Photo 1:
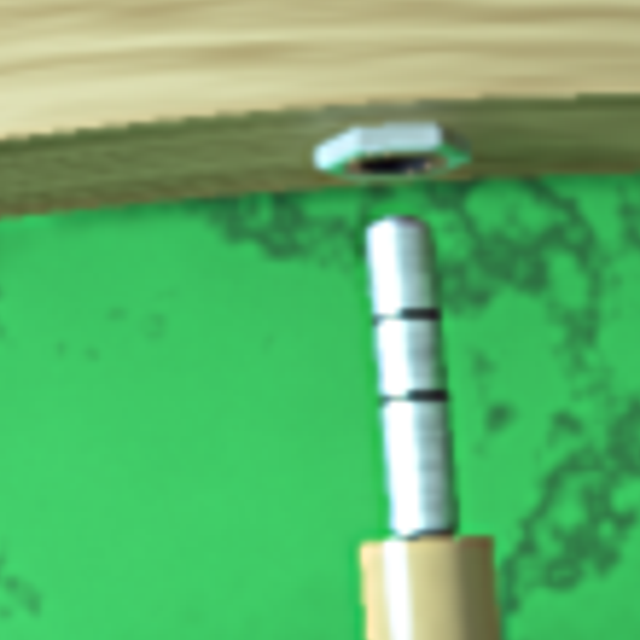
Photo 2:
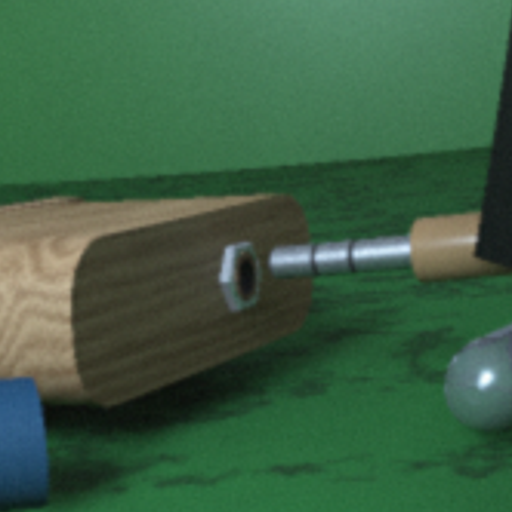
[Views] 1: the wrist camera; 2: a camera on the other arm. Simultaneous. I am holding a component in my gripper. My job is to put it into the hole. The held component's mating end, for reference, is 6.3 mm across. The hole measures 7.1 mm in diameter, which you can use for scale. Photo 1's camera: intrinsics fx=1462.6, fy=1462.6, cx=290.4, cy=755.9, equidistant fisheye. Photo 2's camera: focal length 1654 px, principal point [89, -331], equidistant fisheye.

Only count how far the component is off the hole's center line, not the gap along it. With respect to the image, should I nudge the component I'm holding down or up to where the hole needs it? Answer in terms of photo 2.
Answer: down
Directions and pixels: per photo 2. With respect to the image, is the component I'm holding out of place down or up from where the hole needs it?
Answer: up
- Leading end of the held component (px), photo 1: [398, 221]
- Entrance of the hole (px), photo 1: [395, 165]
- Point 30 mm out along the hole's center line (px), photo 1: [421, 475]
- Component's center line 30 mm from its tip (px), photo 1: [427, 541]
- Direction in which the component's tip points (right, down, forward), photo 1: [-0.08, -0.99, -0.11]
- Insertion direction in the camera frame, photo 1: [-0.08, -0.99, -0.14]
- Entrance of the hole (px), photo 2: [246, 276]
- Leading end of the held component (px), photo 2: [273, 263]
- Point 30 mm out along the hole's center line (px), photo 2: [392, 270]
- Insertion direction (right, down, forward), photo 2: [-0.86, 0.19, 0.48]
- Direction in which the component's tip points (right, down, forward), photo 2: [-0.86, 0.22, 0.46]
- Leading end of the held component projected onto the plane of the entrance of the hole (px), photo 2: [244, 264]
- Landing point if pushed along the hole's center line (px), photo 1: [392, 158]
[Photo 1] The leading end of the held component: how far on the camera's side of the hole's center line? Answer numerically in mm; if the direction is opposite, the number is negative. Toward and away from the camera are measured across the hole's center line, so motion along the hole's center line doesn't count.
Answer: +2.5
